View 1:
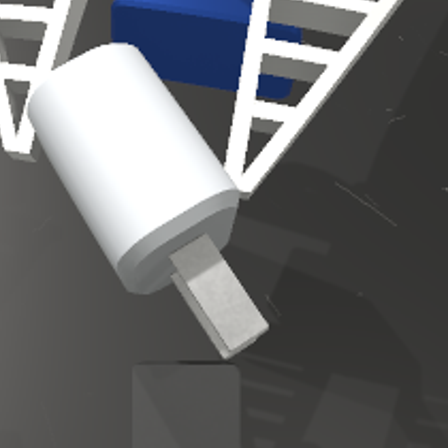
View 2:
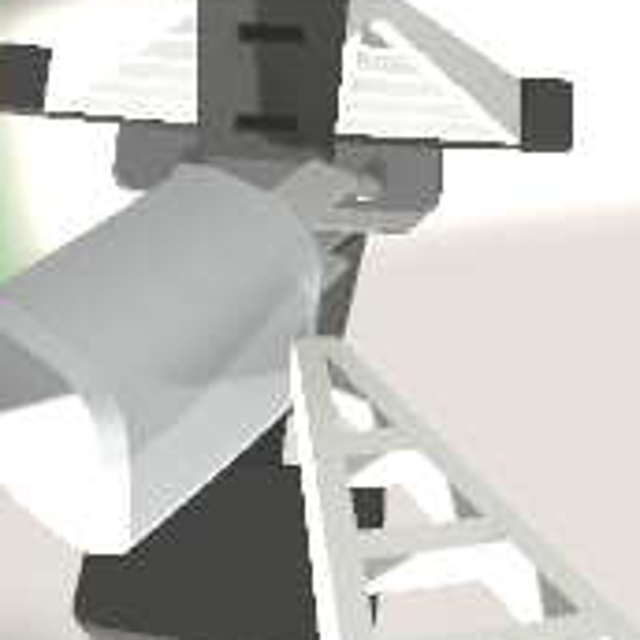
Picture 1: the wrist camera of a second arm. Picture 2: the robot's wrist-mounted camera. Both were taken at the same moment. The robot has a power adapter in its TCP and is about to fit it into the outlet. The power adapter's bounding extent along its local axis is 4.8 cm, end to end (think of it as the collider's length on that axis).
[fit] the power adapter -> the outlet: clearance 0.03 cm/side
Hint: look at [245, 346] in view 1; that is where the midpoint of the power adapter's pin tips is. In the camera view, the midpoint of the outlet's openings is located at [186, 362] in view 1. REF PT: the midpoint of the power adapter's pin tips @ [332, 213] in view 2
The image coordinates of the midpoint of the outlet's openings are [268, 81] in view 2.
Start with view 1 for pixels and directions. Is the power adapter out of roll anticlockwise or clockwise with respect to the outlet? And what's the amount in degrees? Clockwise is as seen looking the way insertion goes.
anticlockwise, 2°

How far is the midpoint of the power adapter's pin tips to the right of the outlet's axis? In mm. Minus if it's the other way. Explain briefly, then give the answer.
Leading end at [245, 346], outlet at [186, 362]
Gap along the axis ≈ 2.9 mm
Pushed straight in, it lands at [245, 365]
Its miss has a component of 59.2 px to the right
Scale that way ≈ 6.19 px/mm
Offset = 59.2 / 6.19 = 9.6 mm
Answer: 9.6

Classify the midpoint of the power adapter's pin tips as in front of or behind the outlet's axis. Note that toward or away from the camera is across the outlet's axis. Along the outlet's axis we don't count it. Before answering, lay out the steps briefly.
View 1: leading end at [245, 346], outlet at [186, 362]
View 2: leading end at [332, 213], outlet at [268, 81]
Let g be the gap along the axis, d the offset away from view 1's camera, and s the offset to the right in view 1
s ≈ 9.6 mm
In view 1 it looks 2.4 mm out along the axis: 1.0 g + 0.03 d = 2.4
In view 2 it looks 15.1 mm out along the axis: 0.59 g - 0.81 d - 0.02 s = 15.1
Solving: g = 2.9 mm, d = -16.8 mm
Answer: in front

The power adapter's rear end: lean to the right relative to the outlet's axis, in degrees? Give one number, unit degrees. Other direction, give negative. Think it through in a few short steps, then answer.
Leading end at [245, 346]
30 mm back along its center line: [140, 185]
If it were straight, that would be at [242, 151]
The difference has a component of 102.5 px to the left
At about 6.34 px/mm, that's 102.5 / 6.34 = 16.2 mm
Its rear end leans asin(16.2 / 30) = 33° that way, so its leading end points to the right
Answer: -33

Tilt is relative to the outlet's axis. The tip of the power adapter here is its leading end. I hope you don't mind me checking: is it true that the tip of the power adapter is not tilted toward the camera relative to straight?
No

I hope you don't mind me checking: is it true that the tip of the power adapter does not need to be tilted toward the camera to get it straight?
Yes
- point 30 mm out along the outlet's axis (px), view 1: [186, 197]
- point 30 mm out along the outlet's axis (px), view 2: [241, 271]
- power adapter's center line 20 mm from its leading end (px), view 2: [228, 298]
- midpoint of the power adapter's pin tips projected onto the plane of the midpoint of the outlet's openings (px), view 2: [333, 197]

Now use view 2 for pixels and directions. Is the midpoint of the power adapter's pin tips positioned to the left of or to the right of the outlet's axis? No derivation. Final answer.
right

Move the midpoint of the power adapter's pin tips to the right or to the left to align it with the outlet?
left

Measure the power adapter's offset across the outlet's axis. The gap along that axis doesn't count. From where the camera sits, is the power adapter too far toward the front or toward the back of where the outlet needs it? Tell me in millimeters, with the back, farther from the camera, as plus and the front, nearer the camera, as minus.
+17.2 mm
